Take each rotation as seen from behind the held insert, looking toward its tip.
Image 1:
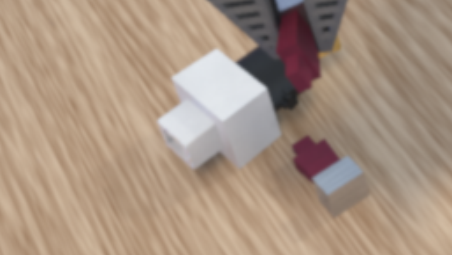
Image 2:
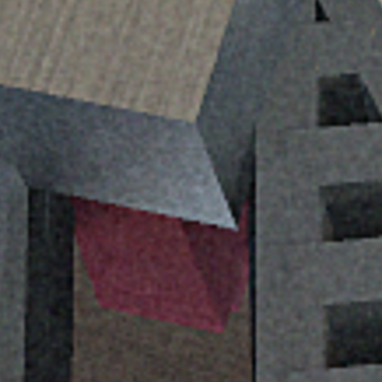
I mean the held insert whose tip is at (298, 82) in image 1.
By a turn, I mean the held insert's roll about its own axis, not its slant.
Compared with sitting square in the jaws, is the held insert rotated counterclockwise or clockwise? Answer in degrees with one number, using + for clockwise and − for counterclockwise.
18
